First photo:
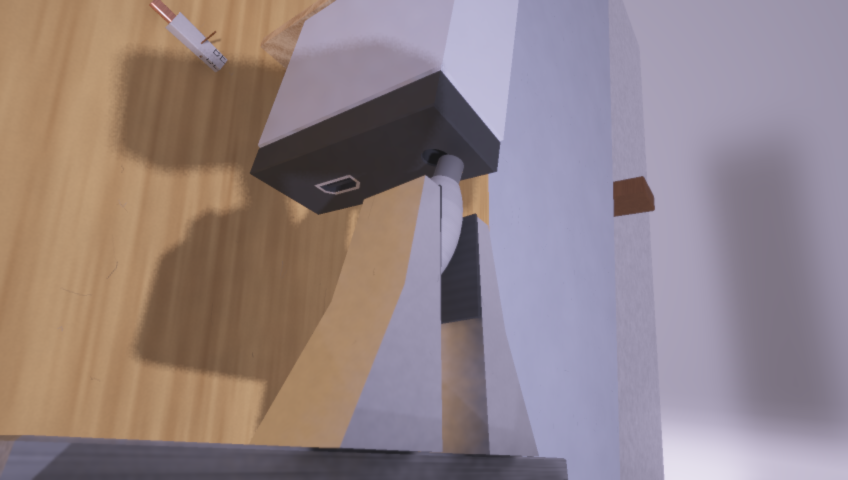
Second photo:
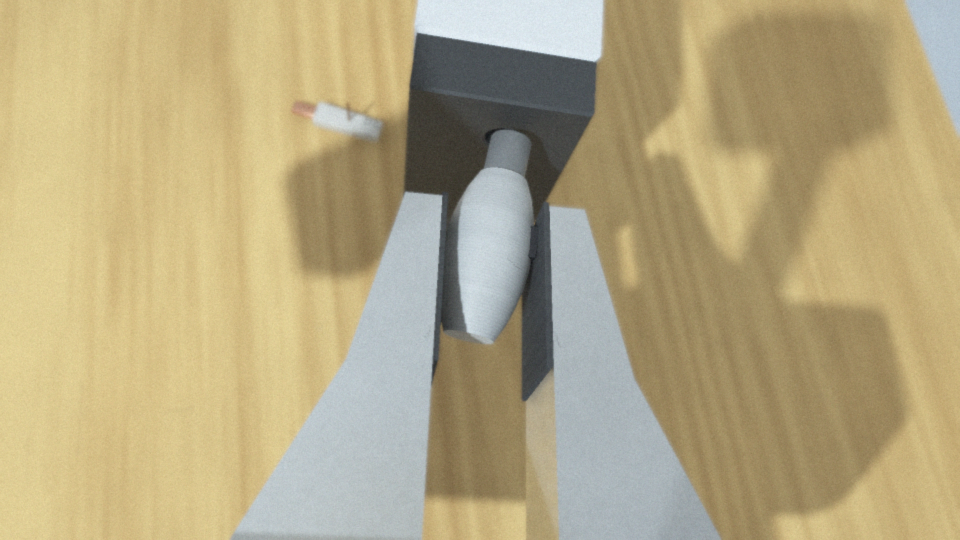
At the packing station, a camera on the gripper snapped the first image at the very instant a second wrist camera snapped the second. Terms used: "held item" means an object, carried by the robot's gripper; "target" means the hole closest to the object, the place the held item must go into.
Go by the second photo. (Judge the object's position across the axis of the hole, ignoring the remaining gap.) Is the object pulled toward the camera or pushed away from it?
pulled
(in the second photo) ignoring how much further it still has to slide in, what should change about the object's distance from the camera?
make it farther
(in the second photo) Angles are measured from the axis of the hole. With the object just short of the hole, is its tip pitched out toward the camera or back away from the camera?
Out toward the camera
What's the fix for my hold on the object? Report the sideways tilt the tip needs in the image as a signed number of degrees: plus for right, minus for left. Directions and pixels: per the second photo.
-6.7°
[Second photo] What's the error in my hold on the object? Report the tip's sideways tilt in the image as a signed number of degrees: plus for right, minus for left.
6.7°
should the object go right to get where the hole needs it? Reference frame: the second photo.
no
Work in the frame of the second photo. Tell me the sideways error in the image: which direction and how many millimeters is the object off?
Right, 1.0 mm
